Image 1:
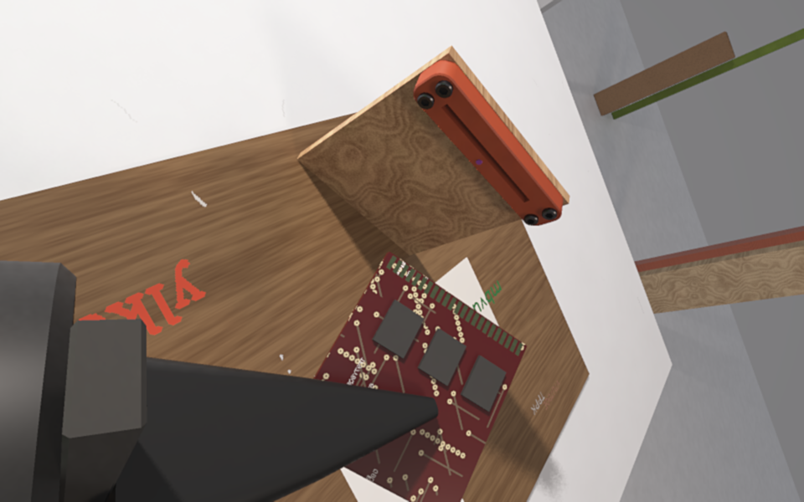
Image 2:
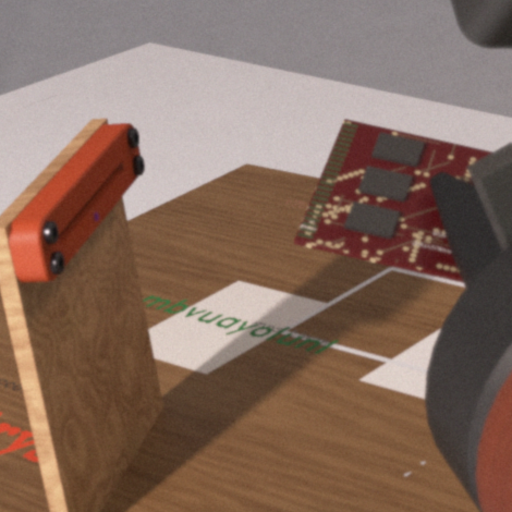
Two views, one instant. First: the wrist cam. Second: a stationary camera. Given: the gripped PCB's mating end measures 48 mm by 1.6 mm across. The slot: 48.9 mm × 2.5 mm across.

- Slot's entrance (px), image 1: (488, 157)
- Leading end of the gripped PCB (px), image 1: (460, 300)
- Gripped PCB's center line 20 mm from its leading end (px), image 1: (426, 367)
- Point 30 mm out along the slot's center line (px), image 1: (471, 223)
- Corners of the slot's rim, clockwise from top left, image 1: (441, 107), (447, 103), (530, 200), (524, 202)
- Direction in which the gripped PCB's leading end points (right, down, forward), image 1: [0.47, -0.82, 0.33]
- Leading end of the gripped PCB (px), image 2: (319, 178)
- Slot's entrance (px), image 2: (92, 201)
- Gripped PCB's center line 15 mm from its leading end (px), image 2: (380, 192)
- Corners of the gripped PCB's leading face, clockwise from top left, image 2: (343, 119), (343, 124), (294, 242), (294, 237)
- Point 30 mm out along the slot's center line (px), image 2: (209, 194)
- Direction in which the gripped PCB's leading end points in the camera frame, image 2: [-0.97, -0.22, 0.07]
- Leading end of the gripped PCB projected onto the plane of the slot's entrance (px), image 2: (91, 192)
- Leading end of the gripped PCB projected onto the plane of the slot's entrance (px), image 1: (495, 156)
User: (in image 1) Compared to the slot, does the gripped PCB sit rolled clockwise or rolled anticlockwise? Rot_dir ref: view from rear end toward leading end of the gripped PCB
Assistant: Anticlockwise
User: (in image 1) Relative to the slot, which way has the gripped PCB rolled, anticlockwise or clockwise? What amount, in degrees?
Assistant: 16° anticlockwise
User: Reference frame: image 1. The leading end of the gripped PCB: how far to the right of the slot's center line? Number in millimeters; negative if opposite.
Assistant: 2.0
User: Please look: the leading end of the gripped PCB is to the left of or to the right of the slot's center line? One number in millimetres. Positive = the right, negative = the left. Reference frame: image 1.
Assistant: 2.0
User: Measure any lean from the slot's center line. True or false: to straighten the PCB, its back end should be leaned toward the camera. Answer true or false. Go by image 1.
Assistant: true
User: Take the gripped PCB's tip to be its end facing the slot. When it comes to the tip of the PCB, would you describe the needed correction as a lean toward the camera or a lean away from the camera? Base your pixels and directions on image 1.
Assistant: Away
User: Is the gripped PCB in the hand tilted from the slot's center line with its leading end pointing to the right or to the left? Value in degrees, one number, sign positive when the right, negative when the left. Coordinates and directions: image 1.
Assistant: 12
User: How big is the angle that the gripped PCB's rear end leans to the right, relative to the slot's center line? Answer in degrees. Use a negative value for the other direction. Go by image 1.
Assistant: -12
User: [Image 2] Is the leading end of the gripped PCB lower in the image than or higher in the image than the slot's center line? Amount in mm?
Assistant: 2.3 mm higher
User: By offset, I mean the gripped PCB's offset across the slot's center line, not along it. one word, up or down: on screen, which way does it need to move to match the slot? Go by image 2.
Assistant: down
